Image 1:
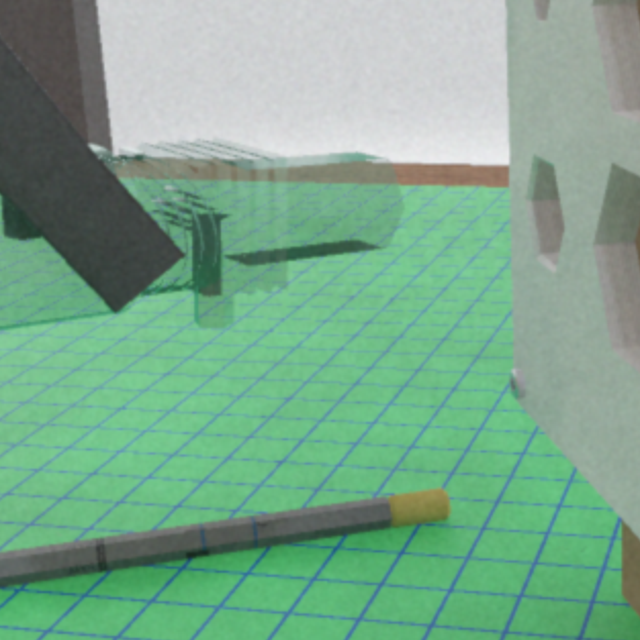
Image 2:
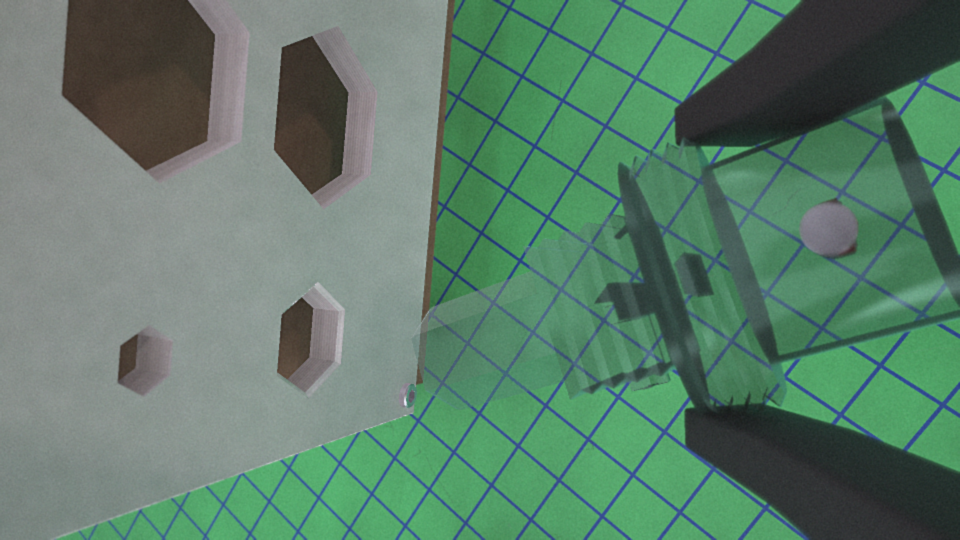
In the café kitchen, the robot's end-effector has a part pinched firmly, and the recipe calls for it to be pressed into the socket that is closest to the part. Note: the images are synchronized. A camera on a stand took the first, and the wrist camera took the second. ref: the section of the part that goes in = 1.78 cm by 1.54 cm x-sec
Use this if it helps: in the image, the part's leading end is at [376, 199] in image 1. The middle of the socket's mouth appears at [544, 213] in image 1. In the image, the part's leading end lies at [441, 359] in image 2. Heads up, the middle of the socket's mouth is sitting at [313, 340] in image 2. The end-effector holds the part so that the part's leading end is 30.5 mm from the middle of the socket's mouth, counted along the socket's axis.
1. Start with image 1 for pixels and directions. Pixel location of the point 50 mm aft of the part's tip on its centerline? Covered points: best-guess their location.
[98, 227]
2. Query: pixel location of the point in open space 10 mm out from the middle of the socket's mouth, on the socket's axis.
[490, 217]
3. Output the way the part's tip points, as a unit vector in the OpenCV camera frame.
[0.75, -0.15, 0.64]
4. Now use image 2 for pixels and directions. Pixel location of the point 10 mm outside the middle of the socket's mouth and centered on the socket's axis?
[356, 347]
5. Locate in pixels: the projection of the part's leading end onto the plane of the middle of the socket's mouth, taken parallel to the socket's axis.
[295, 336]
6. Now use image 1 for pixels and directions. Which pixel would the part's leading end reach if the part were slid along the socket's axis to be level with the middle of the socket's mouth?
[545, 185]
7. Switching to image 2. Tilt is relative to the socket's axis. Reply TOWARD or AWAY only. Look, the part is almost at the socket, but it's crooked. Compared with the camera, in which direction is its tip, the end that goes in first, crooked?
AWAY
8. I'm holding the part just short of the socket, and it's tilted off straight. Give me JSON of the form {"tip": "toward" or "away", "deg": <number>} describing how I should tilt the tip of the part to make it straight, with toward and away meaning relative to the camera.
{"tip": "toward", "deg": 8}
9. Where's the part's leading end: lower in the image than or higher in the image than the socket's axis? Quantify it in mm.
Higher, 0.2 mm
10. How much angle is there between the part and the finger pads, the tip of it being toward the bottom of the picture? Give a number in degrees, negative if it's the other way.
17
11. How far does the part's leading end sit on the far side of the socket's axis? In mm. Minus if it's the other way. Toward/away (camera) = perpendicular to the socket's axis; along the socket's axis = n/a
-5.4
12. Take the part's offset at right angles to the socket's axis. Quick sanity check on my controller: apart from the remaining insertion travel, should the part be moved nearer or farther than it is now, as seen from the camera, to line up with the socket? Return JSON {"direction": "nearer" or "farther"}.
{"direction": "farther"}
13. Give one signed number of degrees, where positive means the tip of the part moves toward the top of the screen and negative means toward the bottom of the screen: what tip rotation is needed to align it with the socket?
22
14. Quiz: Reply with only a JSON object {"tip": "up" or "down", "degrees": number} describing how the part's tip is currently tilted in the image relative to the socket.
{"tip": "down", "degrees": 22}
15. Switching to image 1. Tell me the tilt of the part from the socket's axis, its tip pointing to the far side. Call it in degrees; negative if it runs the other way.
24
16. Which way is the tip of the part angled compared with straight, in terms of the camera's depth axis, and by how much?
Away from the camera, 24°
